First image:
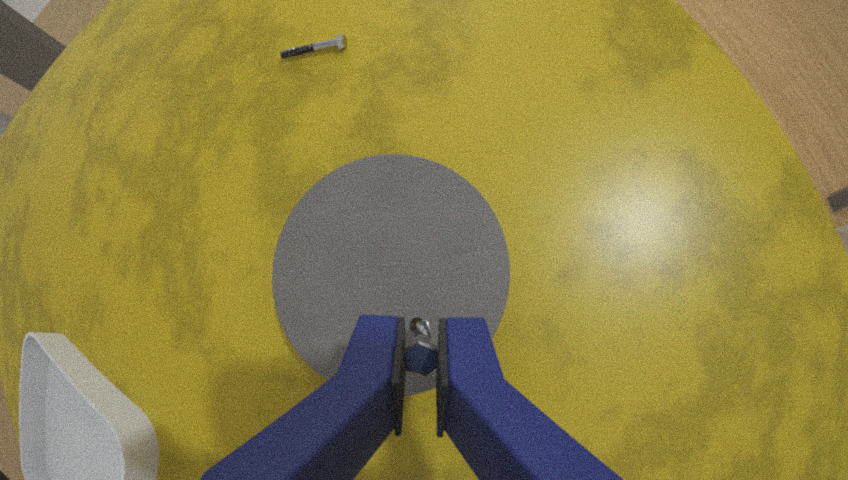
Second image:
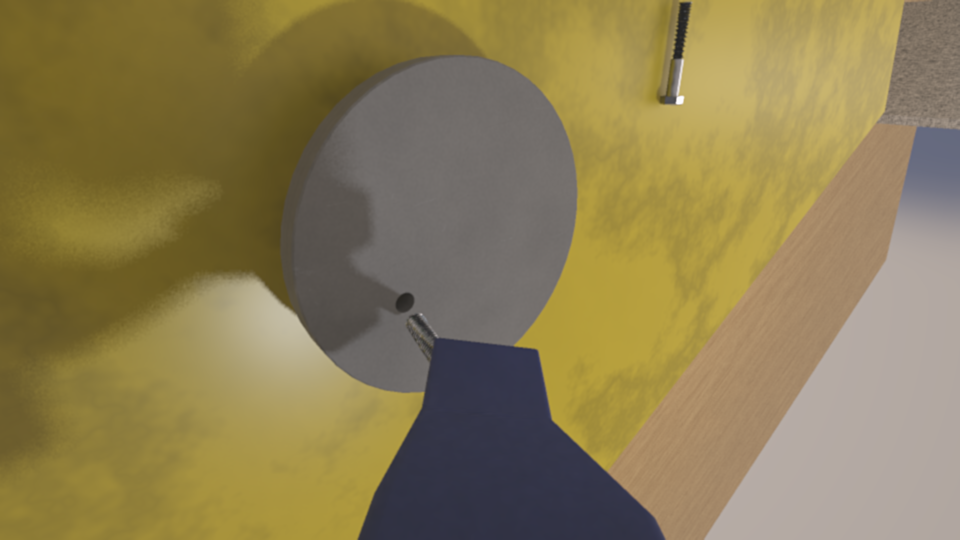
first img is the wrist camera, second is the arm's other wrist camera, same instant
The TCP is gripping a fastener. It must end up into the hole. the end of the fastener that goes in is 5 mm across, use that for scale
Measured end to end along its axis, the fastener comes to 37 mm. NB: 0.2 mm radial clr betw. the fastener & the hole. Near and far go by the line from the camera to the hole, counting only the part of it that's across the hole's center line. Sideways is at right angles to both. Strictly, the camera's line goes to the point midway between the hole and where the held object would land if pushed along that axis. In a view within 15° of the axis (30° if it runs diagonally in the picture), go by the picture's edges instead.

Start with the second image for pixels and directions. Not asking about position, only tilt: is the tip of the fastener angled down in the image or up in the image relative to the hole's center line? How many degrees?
up, 13°
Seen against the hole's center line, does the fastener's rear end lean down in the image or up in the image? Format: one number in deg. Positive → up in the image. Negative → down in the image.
-13
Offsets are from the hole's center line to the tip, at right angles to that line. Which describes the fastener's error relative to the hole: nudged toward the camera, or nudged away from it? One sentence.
It's nudged away from the camera.
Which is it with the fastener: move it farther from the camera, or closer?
Move it closer to the camera, 2 mm.
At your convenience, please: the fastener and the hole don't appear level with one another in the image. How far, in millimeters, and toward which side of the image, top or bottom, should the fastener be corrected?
Toward the top, 2 mm
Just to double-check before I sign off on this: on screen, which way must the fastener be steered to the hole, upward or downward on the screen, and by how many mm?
Upward, 2 mm
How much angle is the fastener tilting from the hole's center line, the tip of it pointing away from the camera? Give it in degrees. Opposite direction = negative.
+1
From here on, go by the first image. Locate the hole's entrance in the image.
[417, 325]
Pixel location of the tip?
[422, 327]
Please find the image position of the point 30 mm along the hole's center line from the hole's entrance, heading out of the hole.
[397, 328]
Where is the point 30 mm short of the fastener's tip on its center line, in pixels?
[421, 351]
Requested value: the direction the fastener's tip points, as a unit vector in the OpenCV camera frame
[0.01, 0.02, 1.00]
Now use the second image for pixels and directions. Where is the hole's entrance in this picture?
[405, 302]
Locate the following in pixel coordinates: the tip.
[414, 321]
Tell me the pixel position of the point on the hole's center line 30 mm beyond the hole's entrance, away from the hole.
[480, 356]
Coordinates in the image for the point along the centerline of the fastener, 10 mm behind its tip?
[430, 345]
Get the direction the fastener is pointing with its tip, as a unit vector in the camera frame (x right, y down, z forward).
[-0.47, -0.47, 0.74]
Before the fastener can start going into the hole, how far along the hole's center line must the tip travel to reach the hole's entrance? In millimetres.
5 mm
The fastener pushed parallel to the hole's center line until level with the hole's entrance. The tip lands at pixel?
[404, 313]
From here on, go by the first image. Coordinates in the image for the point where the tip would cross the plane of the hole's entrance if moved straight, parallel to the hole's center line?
[425, 326]
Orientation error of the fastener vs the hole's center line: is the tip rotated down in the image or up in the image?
up
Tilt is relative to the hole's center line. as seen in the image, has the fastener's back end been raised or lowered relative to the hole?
it's been lowered.
